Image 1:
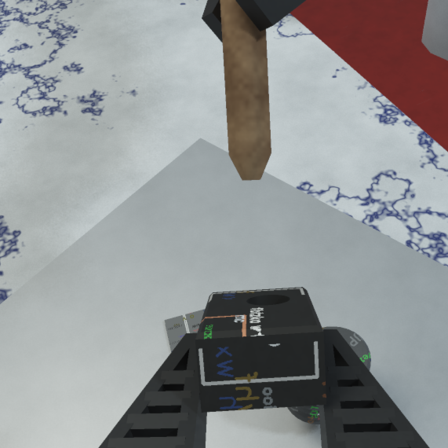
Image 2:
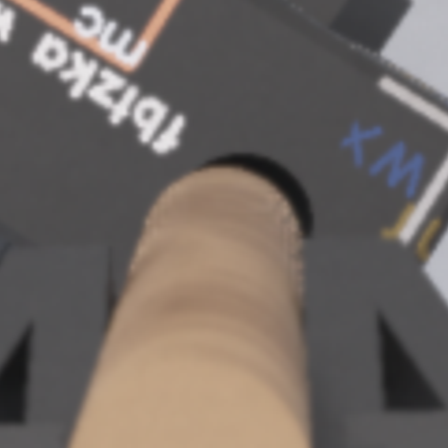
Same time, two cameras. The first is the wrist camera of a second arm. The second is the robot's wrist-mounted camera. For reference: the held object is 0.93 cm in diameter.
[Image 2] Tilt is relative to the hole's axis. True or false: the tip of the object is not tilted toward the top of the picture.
False
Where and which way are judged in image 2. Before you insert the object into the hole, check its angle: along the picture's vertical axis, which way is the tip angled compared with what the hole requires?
Up
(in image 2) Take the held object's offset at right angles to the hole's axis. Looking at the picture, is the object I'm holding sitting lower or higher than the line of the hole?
higher
